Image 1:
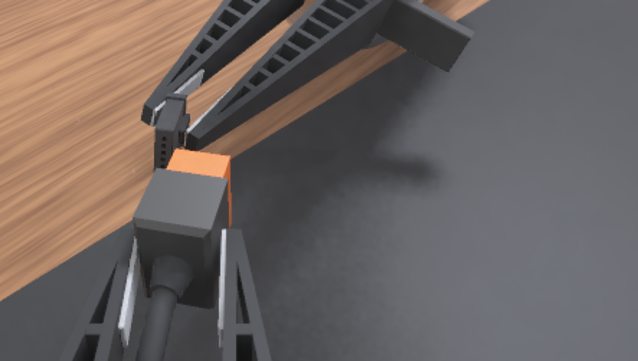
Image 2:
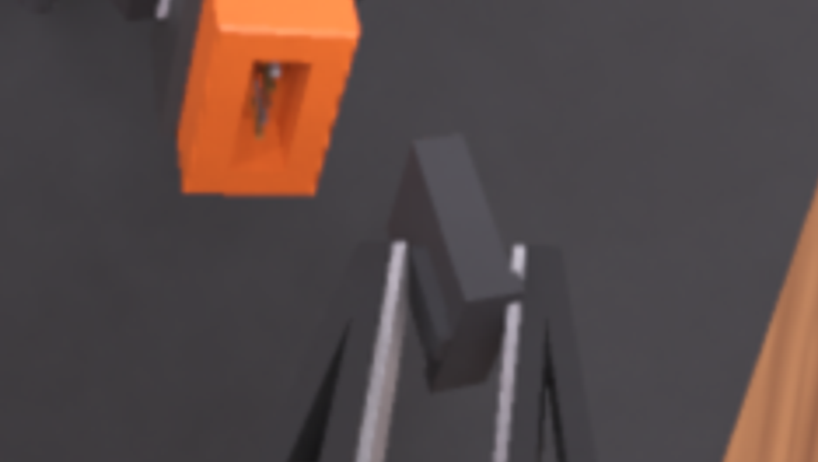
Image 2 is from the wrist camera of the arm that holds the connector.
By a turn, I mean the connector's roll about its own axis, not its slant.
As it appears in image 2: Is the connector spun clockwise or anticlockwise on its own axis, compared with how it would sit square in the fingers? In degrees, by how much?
16° clockwise

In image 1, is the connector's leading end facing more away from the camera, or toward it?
toward
